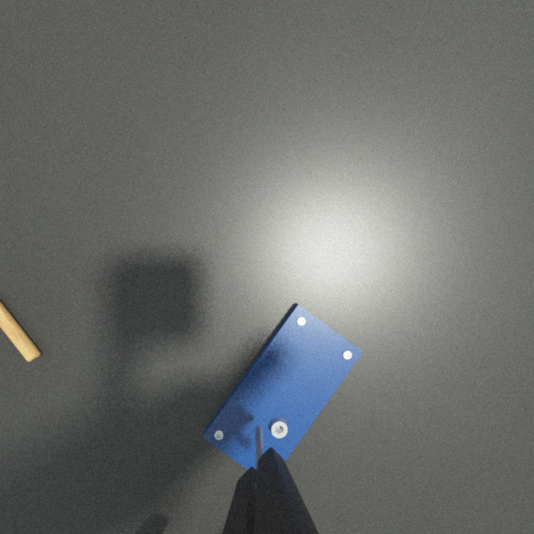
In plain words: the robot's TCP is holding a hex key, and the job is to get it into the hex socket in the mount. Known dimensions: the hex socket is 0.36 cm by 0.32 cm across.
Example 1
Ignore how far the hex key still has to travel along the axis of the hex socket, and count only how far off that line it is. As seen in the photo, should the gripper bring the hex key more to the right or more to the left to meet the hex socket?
It should bring it more to the right.

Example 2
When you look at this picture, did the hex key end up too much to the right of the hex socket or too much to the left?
left

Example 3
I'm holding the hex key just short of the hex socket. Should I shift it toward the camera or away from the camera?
I should shift it away from the camera.

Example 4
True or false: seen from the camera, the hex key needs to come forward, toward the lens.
False

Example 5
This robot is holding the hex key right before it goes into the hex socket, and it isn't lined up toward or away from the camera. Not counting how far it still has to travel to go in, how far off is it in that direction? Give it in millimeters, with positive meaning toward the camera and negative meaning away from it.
+6 mm
